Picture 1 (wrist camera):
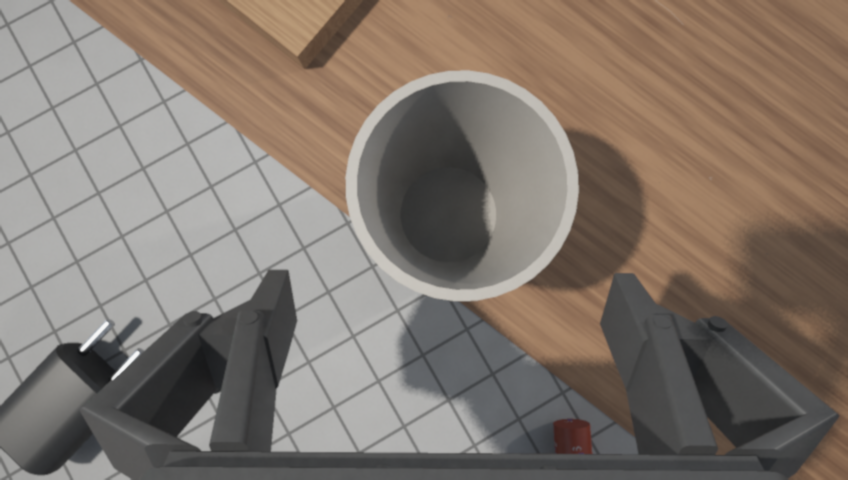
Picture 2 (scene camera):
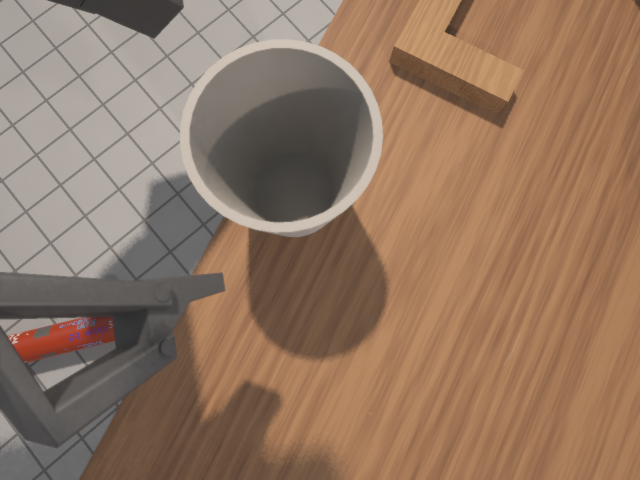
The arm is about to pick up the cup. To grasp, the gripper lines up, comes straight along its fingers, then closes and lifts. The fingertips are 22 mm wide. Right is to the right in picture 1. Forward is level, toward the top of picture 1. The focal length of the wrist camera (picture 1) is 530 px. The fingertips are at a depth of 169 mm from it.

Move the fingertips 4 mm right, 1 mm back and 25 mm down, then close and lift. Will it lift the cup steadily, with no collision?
No

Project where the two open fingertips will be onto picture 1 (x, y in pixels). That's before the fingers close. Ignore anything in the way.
[321, 297] and [594, 300]

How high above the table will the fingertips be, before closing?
55 mm

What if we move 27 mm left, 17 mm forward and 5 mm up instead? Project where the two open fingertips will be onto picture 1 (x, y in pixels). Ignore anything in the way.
[201, 242] and [523, 246]

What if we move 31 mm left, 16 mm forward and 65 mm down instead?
[258, 254] and [484, 257]
